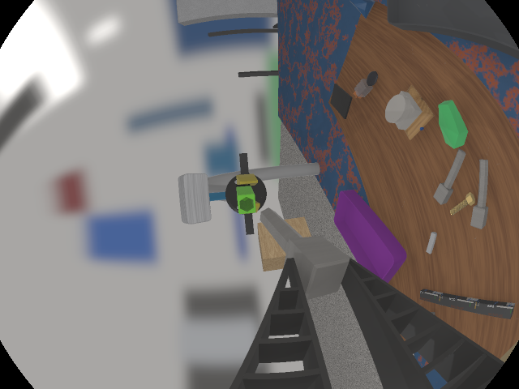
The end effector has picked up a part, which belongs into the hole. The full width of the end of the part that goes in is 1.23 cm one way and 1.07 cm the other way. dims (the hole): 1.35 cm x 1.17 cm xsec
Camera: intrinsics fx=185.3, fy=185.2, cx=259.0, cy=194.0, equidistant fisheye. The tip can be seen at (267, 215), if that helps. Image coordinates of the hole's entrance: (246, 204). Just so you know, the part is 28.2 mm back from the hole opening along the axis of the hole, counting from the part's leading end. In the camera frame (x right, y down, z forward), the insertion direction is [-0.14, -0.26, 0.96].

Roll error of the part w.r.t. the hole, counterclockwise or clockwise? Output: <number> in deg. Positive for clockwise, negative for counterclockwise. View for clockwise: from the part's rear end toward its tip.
9
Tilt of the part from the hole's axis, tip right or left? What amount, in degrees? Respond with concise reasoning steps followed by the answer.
Tip at (267, 215)
50 mm back along its center line: (300, 251)
If it were straight, that would be at (286, 254)
The difference has a component of 14.1 px right
At about 2.12 px/mm, that's 14.1 / 2.12 = 6.7 mm
Its rear end leans asin(6.7 / 50) = 8° that way, so its tip points left
Final answer: 8° left
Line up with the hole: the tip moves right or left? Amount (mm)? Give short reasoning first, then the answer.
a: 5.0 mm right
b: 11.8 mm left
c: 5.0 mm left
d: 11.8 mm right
Tip at (267, 215), hole at (246, 204)
Gap along the axis ≈ 28.2 mm
Pushed straight in, it lands at (261, 203)
Its miss has a component of 13.9 px right
Scale that way ≈ 1.18 px/mm
Offset = 13.9 / 1.18 = 11.8 mm
Final answer: b
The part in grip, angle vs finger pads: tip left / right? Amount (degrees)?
16° left
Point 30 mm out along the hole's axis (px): (250, 217)
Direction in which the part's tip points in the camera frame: [-0.28, -0.24, 0.93]
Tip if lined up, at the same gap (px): (249, 216)
